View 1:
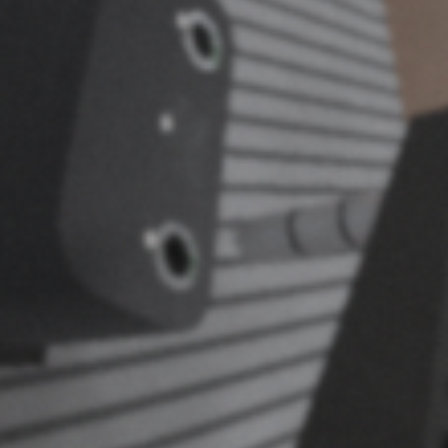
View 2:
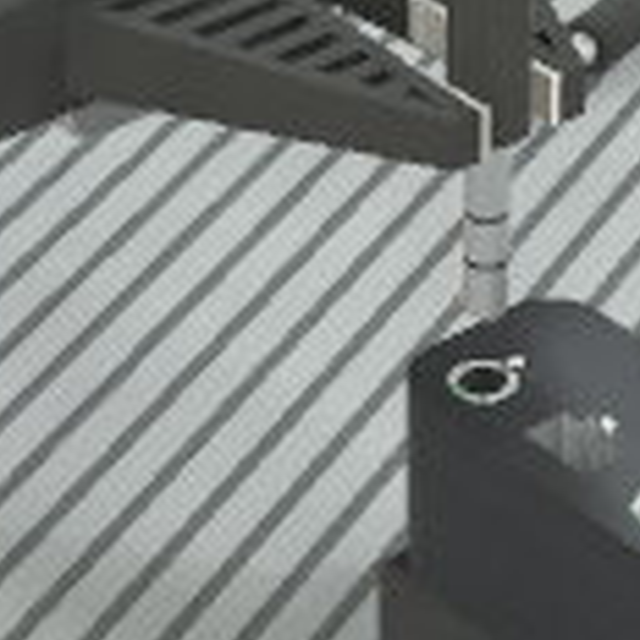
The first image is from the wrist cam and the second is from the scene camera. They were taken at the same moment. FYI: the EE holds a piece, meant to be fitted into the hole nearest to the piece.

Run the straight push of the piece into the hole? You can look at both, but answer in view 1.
Yes. It's lined up and straight, so push it straight in.
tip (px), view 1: [244, 242]
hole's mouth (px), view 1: [176, 255]
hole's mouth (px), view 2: [483, 381]
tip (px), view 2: [485, 311]
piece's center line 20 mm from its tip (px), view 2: [487, 189]
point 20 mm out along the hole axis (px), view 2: [484, 262]
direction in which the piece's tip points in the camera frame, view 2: [-0.06, 0.81, 0.58]
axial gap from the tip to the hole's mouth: 12 mm
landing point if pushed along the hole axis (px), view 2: [484, 381]
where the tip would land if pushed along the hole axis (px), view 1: [176, 254]
